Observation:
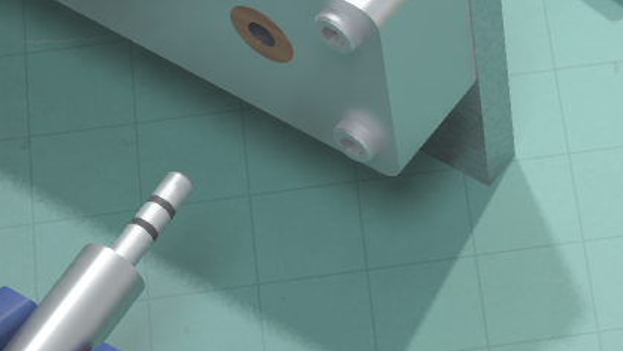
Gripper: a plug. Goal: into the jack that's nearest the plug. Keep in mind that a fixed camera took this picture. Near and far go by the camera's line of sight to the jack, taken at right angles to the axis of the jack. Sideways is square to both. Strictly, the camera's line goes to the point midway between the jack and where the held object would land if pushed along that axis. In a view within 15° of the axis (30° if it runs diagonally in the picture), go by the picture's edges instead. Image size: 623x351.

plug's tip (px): (183, 179)
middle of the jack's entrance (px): (261, 34)
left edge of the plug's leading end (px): (174, 172)
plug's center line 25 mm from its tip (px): (57, 340)
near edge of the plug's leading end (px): (186, 175)
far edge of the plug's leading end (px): (180, 182)
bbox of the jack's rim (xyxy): [248, 22, 275, 46]
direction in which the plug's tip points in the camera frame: [0.47, -0.73, 0.49]
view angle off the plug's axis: 65°
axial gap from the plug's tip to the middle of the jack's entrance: 16.9 mm
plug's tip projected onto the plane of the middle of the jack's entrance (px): (270, 79)
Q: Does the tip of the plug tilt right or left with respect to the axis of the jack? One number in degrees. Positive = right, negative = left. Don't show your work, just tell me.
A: -3
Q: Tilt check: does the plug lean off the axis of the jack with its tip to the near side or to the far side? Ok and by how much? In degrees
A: far side, 2°
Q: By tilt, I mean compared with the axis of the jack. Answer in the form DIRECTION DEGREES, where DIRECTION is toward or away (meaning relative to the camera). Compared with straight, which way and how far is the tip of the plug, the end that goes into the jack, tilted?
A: away 2
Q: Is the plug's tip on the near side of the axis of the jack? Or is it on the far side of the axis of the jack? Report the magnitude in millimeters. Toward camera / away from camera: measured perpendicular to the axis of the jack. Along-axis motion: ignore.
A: far side, 7.6 mm
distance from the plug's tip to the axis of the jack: 8.7 mm
